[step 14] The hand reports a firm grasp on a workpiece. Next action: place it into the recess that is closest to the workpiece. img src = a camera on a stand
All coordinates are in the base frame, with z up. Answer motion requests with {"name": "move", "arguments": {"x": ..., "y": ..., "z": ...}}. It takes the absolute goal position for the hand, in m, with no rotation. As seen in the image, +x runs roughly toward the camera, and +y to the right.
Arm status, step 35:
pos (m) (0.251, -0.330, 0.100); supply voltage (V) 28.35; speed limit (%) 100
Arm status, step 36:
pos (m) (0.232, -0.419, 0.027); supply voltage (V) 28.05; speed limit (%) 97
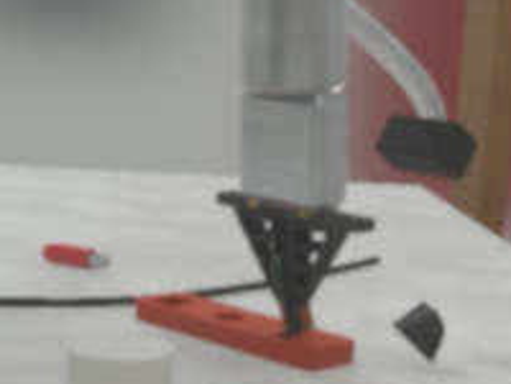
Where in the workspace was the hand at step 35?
(0.251, -0.330, 0.100)
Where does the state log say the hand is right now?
(0.232, -0.419, 0.027)
